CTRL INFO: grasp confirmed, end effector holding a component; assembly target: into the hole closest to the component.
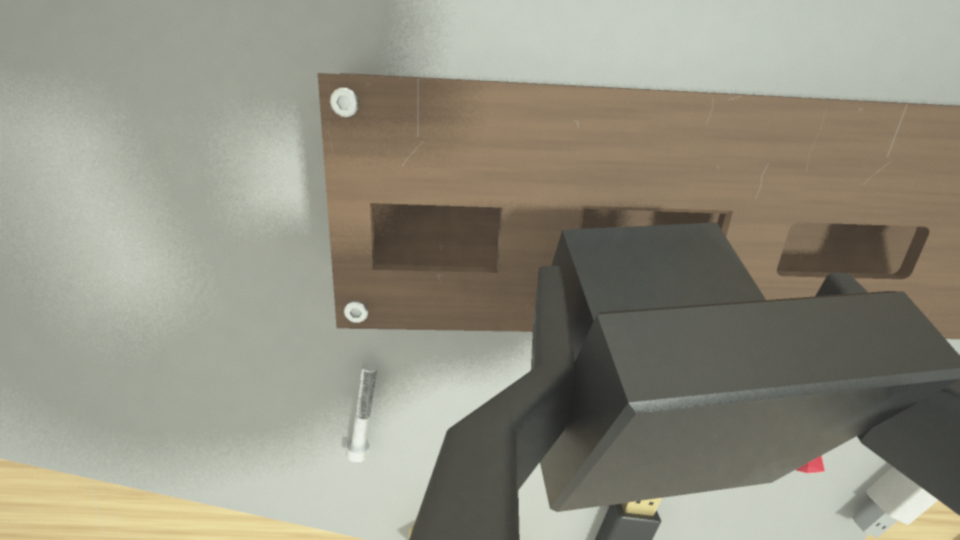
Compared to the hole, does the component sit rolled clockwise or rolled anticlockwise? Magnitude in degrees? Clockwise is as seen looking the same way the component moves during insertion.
1 degree anticlockwise
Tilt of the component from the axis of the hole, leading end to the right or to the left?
Left
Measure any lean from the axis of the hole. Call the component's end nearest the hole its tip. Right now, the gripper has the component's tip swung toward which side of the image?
Left
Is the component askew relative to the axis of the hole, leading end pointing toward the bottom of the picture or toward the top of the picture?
Up
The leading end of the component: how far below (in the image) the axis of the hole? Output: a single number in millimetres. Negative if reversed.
-4
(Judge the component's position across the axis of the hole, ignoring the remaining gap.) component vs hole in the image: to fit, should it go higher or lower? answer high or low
low
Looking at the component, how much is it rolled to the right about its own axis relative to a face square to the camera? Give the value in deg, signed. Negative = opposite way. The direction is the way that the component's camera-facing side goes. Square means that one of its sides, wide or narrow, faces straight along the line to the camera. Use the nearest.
33
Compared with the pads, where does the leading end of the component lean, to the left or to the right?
Left
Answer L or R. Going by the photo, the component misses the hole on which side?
L
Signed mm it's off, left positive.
10 mm
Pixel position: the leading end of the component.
(627, 248)
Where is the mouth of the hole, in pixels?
(650, 245)
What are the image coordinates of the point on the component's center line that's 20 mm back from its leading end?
(661, 322)
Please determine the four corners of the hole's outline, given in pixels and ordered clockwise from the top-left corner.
(585, 209), (728, 214), (711, 279), (575, 275)
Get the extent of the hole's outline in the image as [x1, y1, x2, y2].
[575, 209, 728, 279]
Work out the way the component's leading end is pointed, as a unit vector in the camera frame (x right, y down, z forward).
[-0.14, -0.77, 0.62]
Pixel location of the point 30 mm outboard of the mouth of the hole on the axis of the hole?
(710, 297)
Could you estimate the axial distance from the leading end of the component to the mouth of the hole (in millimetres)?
11
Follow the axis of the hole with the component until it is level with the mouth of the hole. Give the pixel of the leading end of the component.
(611, 232)
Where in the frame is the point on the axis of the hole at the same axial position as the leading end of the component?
(669, 262)
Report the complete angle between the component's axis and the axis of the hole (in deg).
28
